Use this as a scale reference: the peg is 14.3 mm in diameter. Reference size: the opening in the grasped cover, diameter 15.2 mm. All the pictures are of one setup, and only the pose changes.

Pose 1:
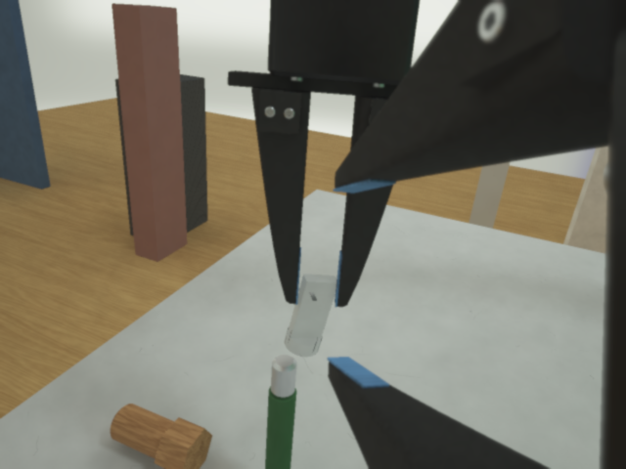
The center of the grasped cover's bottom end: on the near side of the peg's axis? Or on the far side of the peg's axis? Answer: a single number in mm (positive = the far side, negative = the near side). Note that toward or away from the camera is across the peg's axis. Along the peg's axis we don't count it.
0.3
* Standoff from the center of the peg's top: 11.5 mm

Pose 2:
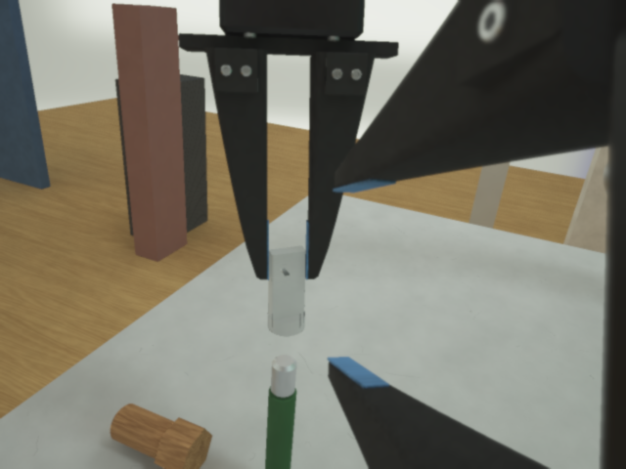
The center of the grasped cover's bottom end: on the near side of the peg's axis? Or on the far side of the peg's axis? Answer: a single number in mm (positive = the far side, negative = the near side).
-3.8
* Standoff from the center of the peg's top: 26.6 mm
